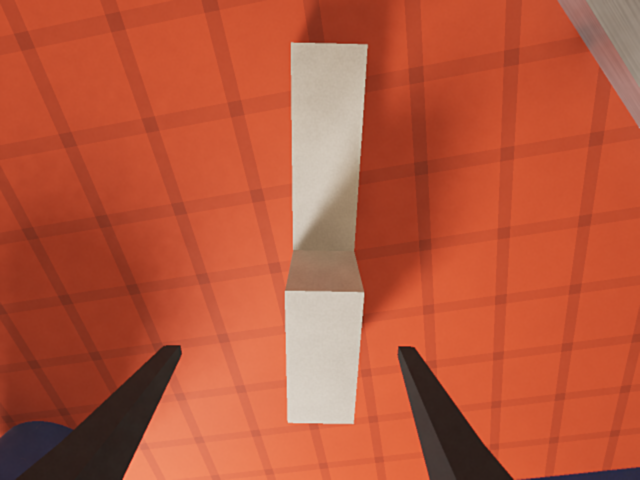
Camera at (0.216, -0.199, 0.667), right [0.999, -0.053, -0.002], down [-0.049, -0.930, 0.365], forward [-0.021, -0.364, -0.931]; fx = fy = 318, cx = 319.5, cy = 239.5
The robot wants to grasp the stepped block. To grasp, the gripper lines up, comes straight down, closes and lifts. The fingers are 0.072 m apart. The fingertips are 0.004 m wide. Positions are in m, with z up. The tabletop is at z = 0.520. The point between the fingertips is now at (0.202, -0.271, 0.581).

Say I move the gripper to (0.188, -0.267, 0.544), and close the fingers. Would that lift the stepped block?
No.

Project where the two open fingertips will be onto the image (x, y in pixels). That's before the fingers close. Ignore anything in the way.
(184, 285) and (347, 285)

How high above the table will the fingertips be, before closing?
0.024 m
